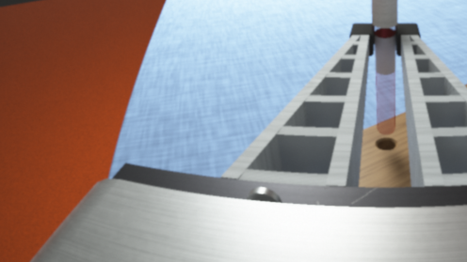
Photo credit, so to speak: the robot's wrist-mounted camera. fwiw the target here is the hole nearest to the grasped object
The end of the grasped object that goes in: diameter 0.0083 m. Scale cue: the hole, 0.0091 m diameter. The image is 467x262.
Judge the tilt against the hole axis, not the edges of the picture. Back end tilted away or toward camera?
toward
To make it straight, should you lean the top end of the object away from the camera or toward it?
away
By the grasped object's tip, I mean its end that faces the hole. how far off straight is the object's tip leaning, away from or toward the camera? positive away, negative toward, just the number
+11°
